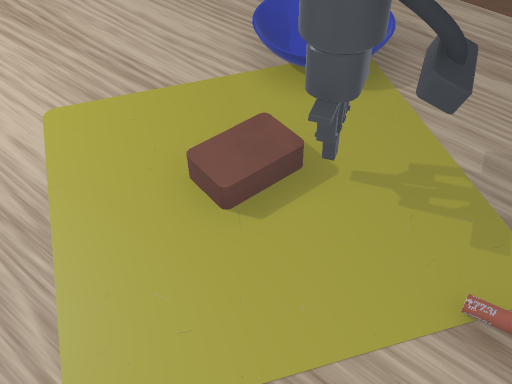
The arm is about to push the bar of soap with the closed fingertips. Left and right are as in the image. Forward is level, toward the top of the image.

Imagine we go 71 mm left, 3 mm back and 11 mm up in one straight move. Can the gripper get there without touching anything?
No
